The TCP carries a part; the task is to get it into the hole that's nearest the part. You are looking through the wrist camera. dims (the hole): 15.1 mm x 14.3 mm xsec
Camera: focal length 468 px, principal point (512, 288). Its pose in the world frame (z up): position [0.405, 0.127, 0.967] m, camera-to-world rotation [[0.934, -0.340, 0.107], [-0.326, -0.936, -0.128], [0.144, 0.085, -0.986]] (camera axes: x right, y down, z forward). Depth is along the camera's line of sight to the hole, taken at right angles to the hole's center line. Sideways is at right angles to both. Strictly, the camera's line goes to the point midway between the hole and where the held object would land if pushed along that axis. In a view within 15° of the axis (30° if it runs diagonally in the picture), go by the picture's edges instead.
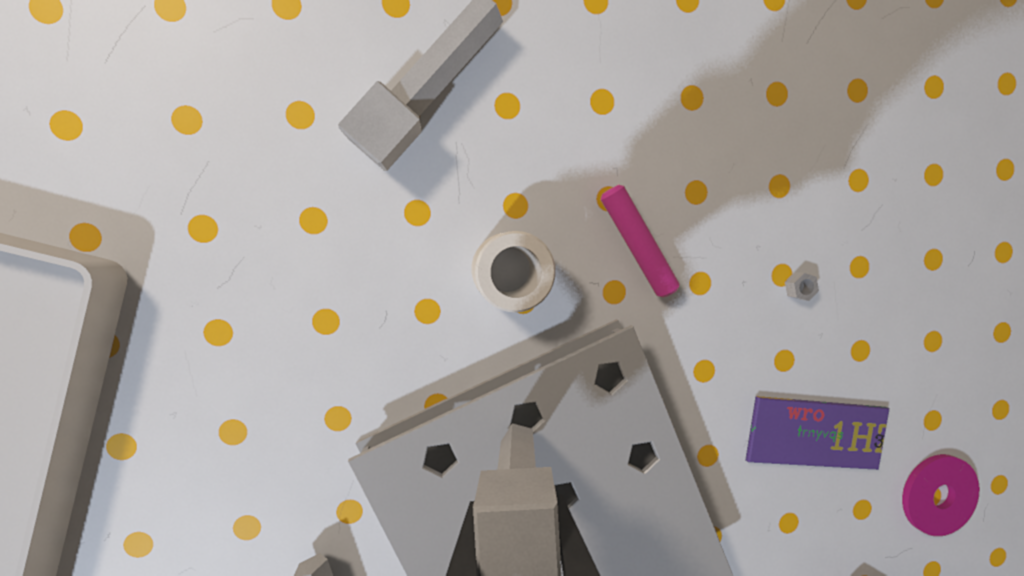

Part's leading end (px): (518, 440)
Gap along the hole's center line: 5.8 mm
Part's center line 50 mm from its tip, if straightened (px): (543, 503)
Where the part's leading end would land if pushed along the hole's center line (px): (516, 435)
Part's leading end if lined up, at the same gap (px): (529, 422)
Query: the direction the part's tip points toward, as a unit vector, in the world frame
[0.13, -0.12, -0.98]
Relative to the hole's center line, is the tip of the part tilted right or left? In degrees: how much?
Right, 7°
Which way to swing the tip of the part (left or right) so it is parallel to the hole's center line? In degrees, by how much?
Left, 7°
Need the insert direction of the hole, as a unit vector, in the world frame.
[0.00, 0.00, -1.00]
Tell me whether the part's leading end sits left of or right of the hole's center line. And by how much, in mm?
Left, 7.2 mm
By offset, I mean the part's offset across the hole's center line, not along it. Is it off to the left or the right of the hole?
left
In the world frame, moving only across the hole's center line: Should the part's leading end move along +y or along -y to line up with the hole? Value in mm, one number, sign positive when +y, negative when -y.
5.6
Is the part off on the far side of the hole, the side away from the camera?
Yes
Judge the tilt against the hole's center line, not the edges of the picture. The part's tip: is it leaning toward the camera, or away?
away
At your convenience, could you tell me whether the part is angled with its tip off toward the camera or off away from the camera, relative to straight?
Away
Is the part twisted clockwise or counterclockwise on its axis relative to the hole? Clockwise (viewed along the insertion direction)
Clockwise
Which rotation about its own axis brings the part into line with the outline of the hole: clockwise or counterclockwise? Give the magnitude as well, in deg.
Counterclockwise, 20°
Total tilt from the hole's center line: 10°
